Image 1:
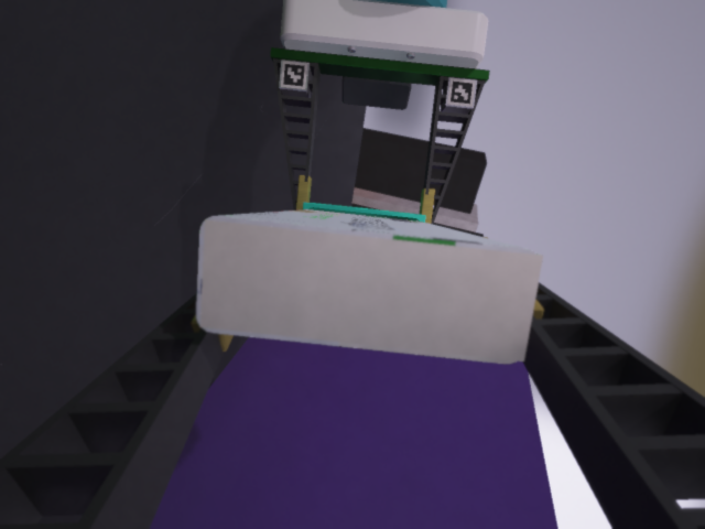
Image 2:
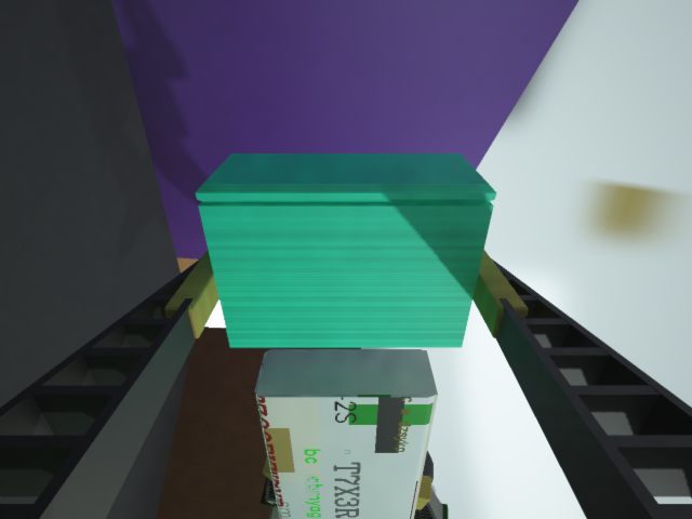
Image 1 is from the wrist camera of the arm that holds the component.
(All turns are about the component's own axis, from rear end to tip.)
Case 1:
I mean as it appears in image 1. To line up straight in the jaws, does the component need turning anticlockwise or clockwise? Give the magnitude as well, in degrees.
Anticlockwise, 8.6 degrees

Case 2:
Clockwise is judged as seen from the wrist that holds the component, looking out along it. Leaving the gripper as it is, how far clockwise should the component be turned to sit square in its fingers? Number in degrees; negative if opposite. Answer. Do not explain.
-8.6

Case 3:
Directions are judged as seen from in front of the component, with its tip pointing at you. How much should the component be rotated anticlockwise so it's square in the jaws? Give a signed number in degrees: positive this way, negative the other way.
-8.6

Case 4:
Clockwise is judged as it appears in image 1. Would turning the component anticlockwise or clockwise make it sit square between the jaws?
Anticlockwise

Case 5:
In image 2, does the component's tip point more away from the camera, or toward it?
Toward
